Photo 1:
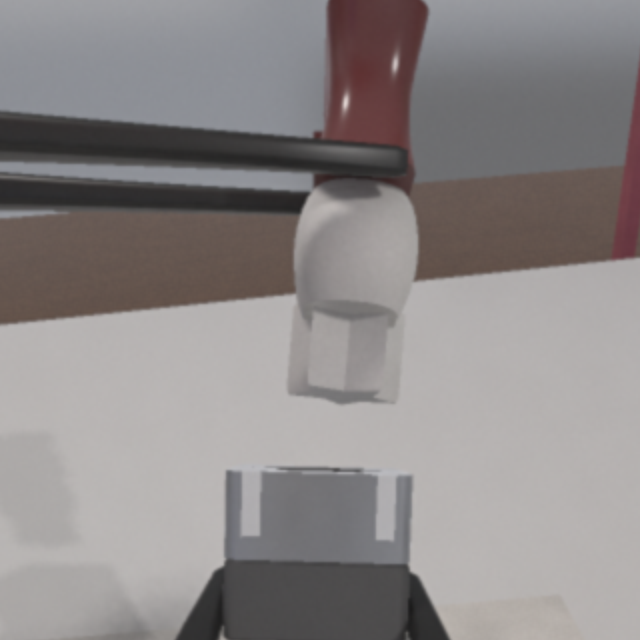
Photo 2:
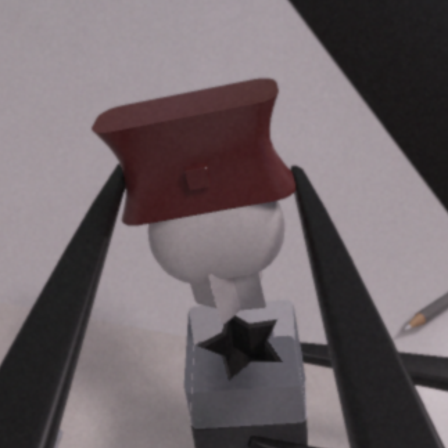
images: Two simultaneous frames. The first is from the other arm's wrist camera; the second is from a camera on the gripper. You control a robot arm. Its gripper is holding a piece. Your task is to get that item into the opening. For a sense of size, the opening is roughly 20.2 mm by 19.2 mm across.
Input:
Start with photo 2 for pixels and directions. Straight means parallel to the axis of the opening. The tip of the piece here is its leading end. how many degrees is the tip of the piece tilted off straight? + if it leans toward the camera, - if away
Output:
+4°
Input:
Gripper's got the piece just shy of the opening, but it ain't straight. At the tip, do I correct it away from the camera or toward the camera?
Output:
Away
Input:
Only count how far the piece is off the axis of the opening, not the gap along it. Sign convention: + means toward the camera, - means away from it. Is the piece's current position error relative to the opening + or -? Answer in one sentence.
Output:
The error is -.
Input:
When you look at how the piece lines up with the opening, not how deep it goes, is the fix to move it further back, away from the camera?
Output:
No
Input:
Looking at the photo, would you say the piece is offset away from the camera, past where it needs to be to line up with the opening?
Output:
Yes
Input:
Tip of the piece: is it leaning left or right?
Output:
Right.
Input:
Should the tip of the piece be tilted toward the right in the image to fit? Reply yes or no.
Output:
no
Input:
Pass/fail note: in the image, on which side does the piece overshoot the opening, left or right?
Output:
Left
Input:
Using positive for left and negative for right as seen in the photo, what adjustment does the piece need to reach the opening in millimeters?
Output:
-1 mm
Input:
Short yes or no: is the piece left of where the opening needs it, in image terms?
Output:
Yes
